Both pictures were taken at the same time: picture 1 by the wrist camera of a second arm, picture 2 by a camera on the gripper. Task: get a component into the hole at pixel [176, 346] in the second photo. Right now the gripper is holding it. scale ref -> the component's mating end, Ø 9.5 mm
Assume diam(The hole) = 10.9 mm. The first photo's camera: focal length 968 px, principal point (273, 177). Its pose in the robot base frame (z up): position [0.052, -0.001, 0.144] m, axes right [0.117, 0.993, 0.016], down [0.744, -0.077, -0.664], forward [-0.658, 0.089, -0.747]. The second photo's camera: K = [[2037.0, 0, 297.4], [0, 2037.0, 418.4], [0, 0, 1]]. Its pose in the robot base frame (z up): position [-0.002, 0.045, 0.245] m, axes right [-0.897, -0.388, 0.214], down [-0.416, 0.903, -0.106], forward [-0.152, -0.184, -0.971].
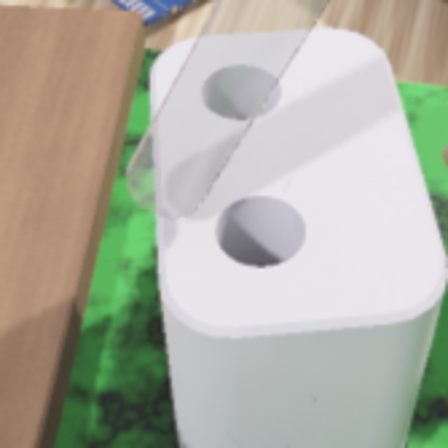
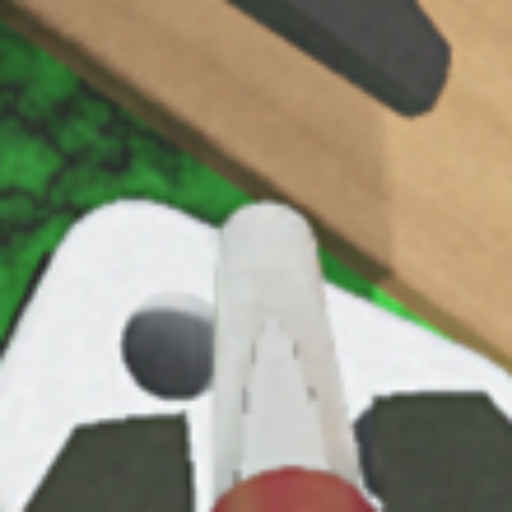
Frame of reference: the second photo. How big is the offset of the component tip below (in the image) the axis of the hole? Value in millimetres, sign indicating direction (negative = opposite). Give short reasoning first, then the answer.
Tip at (265, 251), hole at (176, 346)
Gap along the axis ≈ 4.5 mm
Pushed straight in, it lands at (256, 259)
Its miss has a component of 89.9 px toward the top of the picture
Scale that way ≈ 10.28 px/mm
Offset = 89.9 / 10.28 = 8.7 mm
Final answer: -8.7

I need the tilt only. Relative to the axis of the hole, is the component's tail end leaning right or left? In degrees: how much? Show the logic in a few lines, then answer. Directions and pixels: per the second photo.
Tip at (265, 251)
50 mm back along its center line: (279, 404)
If it were straight, that would be at (406, 119)
The difference has a component of 111.5 px left
At about 13.72 px/mm, that's 111.5 / 13.72 = 8.1 mm
Its tail end leans asin(8.1 / 50) = 9° that way, so its tip points right
Final answer: 9° left

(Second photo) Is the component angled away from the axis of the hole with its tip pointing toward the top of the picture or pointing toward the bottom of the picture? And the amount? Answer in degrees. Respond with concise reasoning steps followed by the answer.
Tip at (265, 251)
50 mm back along its center line: (279, 404)
If it were straight, that would be at (406, 119)
The difference has a component of 277.4 px toward the bottom of the picture
At about 13.89 px/mm, that's 277.4 / 13.89 = 20.0 mm
Its tail end leans asin(20.0 / 50) = 24° that way, so its tip points toward the top of the picture
Final answer: 24° up

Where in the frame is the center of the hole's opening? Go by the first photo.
(260, 230)

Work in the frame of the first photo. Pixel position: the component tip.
(162, 189)

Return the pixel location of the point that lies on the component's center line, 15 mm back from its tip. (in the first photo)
(214, 100)

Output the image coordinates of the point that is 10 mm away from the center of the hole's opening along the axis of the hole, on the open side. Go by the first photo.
(261, 174)

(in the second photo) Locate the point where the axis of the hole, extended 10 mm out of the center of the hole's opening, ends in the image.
(193, 331)

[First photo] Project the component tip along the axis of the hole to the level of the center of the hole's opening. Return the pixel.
(165, 214)
